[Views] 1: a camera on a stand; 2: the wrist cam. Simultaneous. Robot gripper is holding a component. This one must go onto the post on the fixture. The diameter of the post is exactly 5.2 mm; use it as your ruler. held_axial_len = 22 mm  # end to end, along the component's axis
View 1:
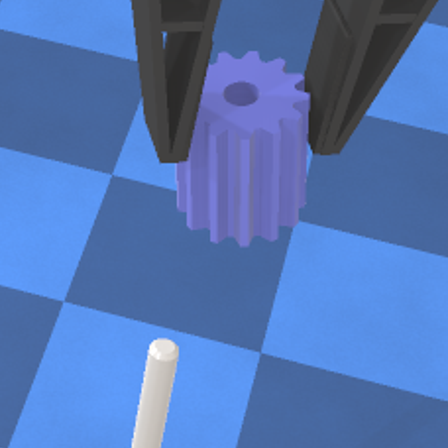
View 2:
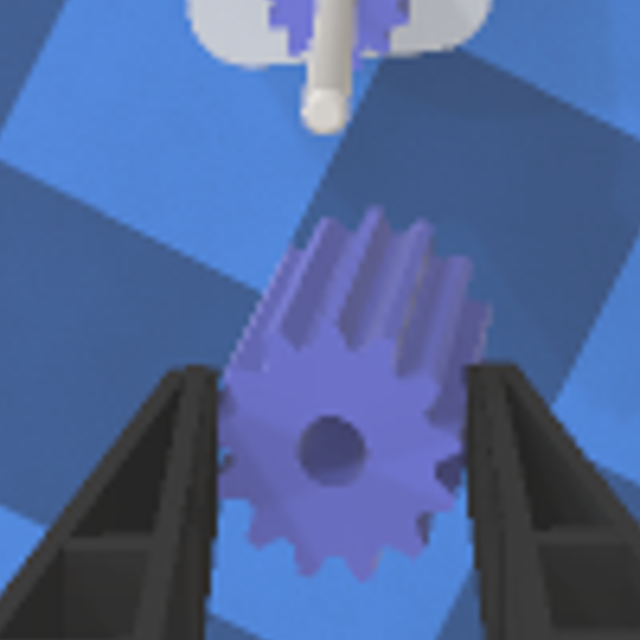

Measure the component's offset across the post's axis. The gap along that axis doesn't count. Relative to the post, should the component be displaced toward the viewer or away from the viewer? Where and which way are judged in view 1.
Away from the viewer
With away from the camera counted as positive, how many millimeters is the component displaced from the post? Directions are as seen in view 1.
-2.1 mm
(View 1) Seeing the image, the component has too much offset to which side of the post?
The right
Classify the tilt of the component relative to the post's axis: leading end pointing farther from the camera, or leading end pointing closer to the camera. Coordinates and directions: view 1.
Farther
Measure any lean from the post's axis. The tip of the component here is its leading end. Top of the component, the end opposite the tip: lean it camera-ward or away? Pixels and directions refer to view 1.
Away
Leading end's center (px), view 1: x=240, y=200
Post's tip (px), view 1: x=164, y=346
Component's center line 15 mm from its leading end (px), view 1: x=241, y=130
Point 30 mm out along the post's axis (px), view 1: x=188, y=220
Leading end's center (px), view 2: x=378, y=320
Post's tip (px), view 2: x=325, y=114
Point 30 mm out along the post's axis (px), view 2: x=313, y=227
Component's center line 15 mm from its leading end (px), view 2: x=349, y=404
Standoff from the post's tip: 38.3 mm
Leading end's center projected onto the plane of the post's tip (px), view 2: x=381, y=158
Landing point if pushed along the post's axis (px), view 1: x=206, y=364
